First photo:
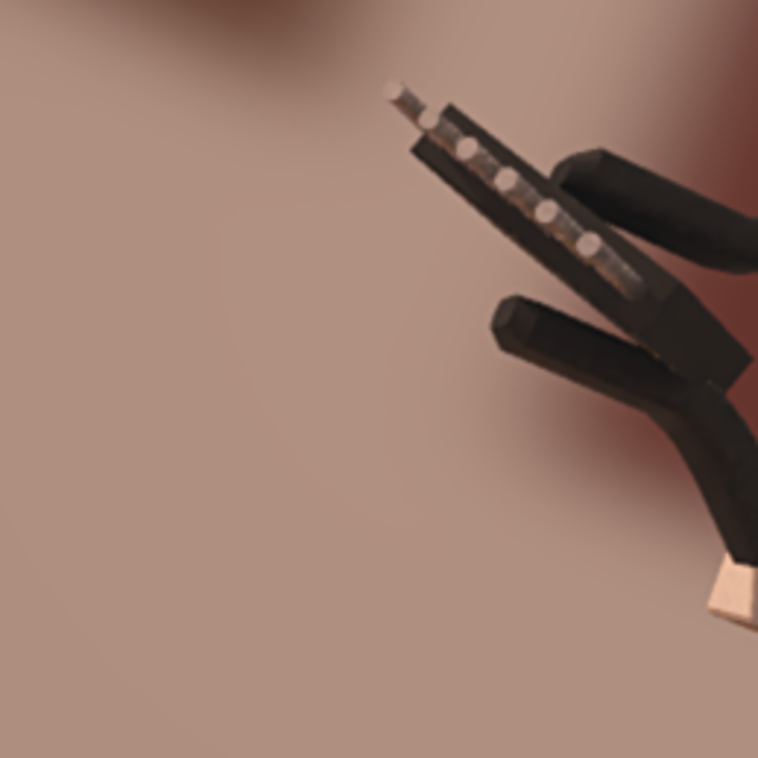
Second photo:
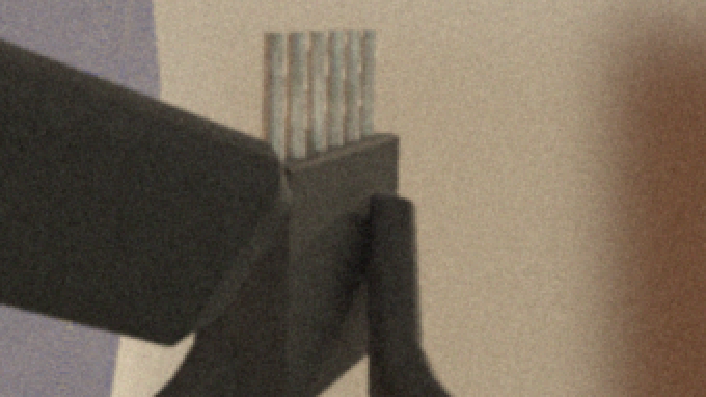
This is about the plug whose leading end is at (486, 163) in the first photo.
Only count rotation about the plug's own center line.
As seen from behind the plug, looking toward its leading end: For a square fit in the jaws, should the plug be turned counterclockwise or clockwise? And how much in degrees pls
clockwise, 21 degrees
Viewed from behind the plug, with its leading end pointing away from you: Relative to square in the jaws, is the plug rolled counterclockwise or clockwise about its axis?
counterclockwise
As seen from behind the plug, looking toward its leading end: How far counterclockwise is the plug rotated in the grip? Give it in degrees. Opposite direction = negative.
21
